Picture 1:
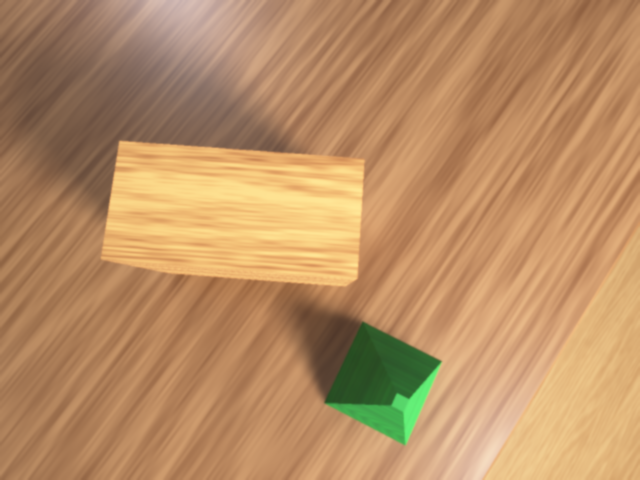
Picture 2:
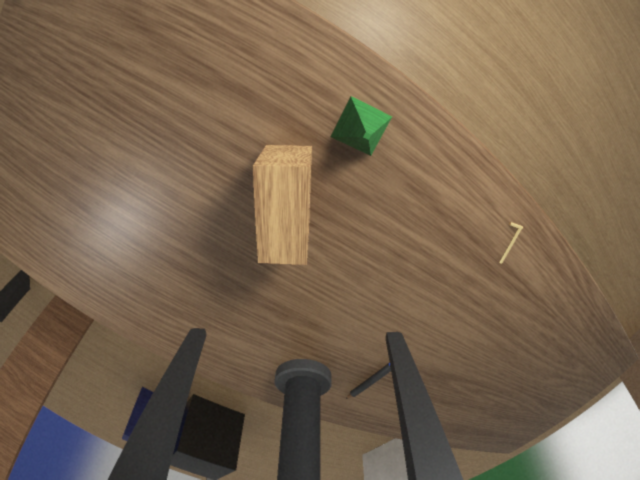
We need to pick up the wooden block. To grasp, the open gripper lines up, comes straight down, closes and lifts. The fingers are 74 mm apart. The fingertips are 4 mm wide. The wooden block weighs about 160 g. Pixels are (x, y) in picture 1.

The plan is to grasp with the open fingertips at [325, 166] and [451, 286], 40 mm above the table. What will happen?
A finger catches its edge, and pushes it aside.
